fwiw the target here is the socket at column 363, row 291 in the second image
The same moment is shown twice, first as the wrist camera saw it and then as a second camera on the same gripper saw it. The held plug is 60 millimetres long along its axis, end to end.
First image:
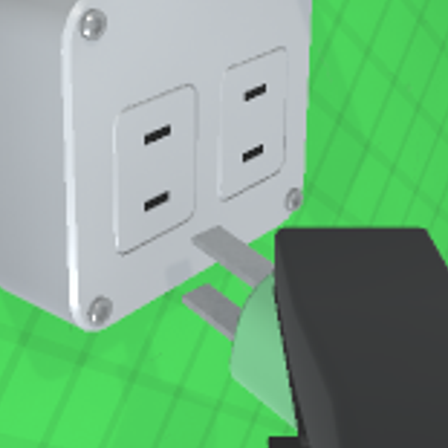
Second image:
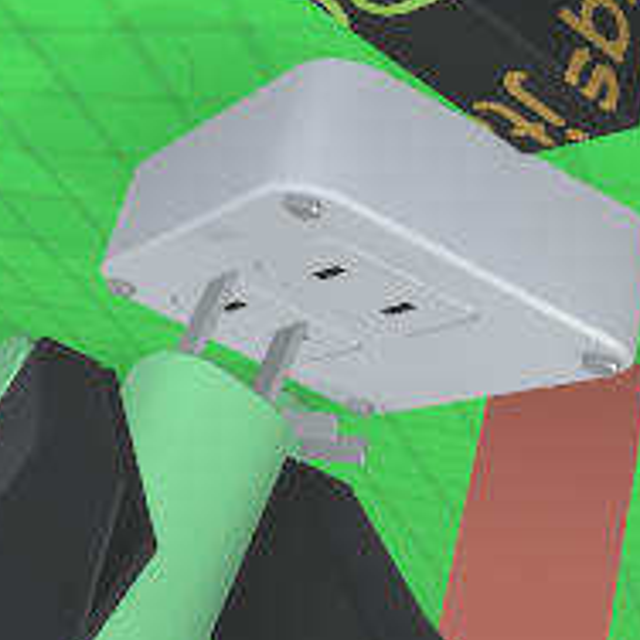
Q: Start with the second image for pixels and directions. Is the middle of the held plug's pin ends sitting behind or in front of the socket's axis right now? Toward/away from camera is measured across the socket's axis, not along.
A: In front

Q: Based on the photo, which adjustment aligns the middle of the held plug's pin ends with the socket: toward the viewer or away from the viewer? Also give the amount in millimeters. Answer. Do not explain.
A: 7 mm away

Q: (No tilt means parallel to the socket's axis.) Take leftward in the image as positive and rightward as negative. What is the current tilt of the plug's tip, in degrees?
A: -7°

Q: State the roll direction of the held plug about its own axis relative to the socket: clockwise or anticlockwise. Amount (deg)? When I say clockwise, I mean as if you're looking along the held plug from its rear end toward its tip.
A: 0°

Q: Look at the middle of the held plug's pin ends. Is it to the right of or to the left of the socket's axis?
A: Left

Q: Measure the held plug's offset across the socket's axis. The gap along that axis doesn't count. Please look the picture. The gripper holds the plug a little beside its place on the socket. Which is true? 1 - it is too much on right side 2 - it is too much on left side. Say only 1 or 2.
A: 2

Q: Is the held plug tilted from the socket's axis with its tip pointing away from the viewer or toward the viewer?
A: Away

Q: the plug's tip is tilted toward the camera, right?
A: no
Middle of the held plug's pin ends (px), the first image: (198, 262)
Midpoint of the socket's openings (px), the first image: (157, 168)
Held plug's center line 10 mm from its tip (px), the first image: (239, 292)
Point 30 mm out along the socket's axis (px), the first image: (298, 218)
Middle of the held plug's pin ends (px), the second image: (259, 301)
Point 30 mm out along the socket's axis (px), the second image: (314, 478)
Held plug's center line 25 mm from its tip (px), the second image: (193, 442)
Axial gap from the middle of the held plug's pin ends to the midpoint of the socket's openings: 9 mm
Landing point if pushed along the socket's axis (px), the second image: (275, 246)
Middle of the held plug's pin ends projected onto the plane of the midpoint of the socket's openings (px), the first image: (159, 246)
